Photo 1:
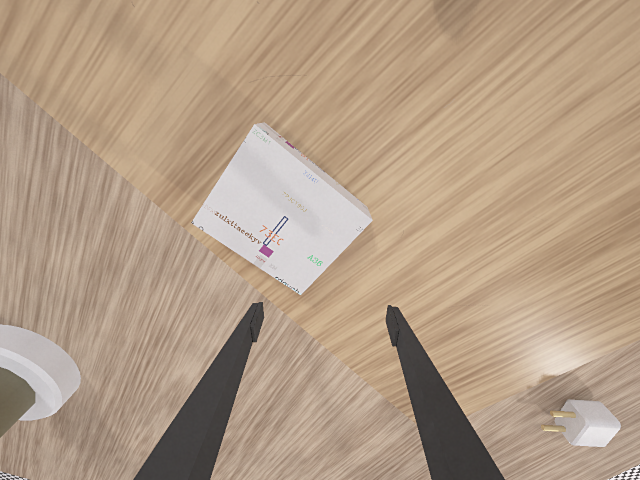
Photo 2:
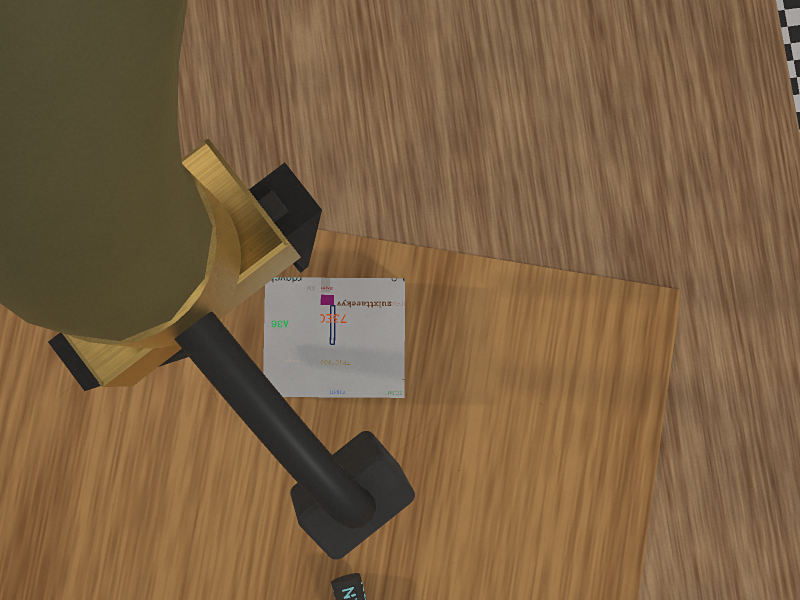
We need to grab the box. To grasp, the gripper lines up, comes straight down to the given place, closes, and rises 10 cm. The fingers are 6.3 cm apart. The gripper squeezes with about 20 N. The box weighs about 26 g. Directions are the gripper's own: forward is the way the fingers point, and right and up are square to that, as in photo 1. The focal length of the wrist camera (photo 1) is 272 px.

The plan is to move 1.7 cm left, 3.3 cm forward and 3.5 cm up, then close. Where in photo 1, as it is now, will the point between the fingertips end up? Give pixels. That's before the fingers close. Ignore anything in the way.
(296, 223)

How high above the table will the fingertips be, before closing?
1.3 cm

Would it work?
No
